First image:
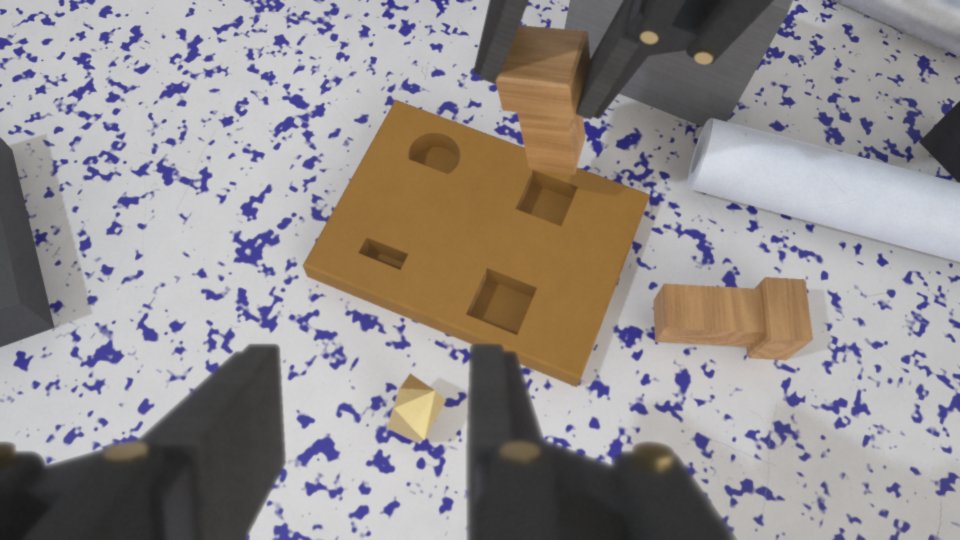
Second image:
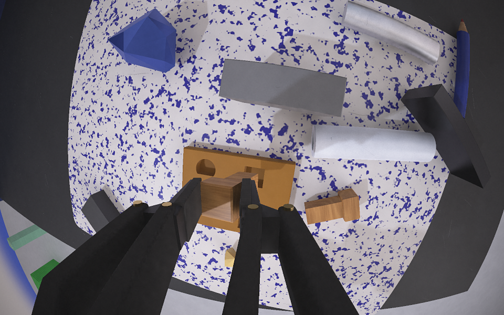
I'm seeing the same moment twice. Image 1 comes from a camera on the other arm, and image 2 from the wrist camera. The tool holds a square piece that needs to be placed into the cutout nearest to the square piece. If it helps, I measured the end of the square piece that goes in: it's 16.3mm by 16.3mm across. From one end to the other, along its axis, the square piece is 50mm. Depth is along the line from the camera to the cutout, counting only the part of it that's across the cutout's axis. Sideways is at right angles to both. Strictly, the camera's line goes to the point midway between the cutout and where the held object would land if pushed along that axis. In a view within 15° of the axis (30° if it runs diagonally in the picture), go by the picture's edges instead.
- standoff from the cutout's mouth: 0.027 m
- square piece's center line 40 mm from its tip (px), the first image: (545, 76)
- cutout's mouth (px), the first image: (547, 197)
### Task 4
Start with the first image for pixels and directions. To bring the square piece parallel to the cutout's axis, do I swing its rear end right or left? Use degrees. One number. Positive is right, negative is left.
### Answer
13
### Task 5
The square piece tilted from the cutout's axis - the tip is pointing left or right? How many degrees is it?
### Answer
right, 13 degrees
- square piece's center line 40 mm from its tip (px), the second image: (223, 197)
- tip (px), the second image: (248, 182)
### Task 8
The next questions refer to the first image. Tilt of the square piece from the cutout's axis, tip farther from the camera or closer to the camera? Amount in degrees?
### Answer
closer, 2 degrees
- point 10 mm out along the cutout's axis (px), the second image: (251, 180)
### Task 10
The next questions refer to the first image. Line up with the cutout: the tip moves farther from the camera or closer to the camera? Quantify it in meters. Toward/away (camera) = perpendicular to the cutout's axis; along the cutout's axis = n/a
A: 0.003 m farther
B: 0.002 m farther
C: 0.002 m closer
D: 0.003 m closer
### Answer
D
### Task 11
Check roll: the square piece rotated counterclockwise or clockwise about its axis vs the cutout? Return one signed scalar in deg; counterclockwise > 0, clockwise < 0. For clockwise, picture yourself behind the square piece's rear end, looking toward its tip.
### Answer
6
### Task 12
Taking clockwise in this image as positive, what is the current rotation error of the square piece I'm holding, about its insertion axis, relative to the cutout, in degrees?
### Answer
-6°
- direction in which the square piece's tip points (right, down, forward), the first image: [0.18, 0.48, 0.86]
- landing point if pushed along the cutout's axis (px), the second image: (253, 173)
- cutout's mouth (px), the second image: (253, 177)
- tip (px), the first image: (557, 153)
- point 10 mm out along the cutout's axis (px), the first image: (550, 184)
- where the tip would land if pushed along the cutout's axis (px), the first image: (548, 190)
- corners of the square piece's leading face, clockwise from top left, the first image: (540, 132), (585, 137), (574, 175), (529, 169)
